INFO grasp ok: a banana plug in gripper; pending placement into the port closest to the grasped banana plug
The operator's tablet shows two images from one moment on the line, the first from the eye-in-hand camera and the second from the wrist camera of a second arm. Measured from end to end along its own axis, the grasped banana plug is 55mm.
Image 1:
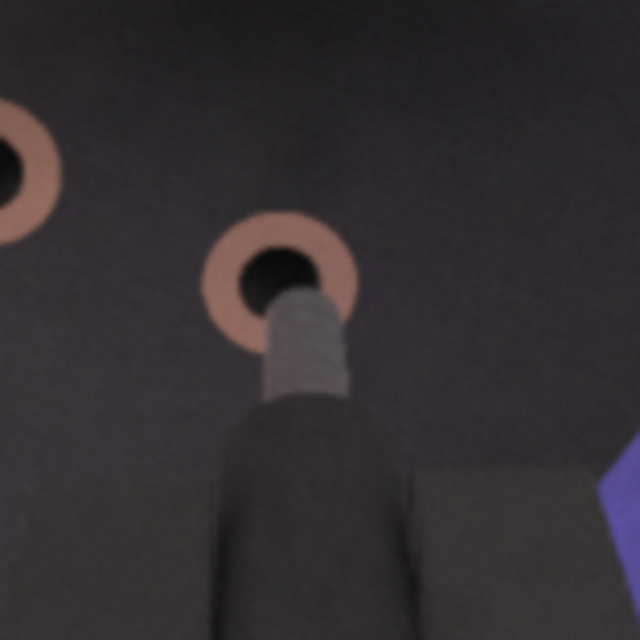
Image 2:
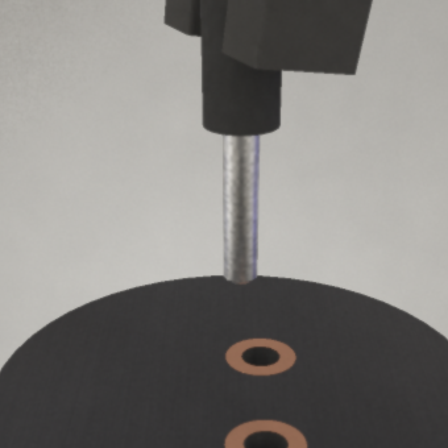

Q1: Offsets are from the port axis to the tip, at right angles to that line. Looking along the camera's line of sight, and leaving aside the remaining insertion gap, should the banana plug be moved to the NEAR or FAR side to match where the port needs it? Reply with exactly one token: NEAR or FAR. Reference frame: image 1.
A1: FAR
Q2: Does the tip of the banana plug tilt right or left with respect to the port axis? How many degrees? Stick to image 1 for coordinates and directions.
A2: 0 degrees
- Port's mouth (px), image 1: [280, 284]
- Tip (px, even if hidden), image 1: [303, 319]
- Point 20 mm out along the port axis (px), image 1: [283, 438]
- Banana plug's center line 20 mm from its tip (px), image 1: [310, 492]
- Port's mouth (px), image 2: [260, 356]
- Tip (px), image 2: [240, 278]
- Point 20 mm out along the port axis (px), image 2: [264, 202]
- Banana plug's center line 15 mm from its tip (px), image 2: [241, 152]
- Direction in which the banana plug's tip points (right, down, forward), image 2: [0.00, 0.85, 0.53]
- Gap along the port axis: 10.5 mm
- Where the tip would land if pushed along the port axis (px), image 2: [239, 355]
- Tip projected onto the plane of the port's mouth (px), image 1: [299, 245]
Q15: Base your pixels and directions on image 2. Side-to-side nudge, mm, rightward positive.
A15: 2.6 mm
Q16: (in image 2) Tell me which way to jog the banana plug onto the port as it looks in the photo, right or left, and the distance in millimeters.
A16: Right, 2.6 millimeters
